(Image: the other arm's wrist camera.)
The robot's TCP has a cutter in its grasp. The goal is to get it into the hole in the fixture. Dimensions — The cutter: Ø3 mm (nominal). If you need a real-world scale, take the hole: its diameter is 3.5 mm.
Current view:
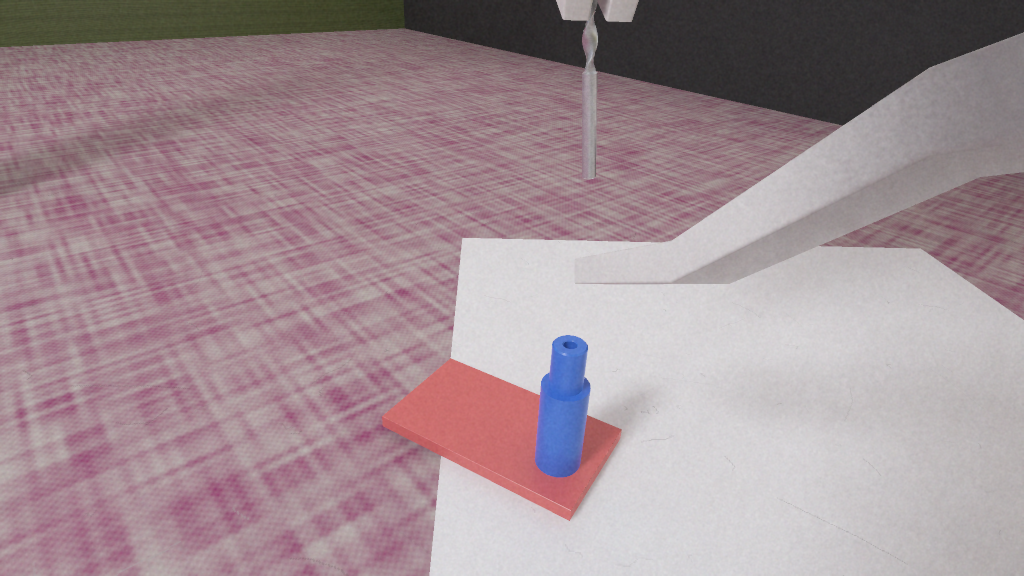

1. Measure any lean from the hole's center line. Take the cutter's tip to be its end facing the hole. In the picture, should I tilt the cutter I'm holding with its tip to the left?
Yes
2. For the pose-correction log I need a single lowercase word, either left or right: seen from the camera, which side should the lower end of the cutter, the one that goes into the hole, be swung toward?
left
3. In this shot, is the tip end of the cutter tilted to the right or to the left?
It's tilted to the right.
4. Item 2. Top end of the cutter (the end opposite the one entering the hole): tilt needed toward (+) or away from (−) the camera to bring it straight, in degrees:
-2°
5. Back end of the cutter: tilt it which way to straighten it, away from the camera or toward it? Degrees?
Away from the camera, 2°
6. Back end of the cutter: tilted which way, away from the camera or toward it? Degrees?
Toward the camera, 2°
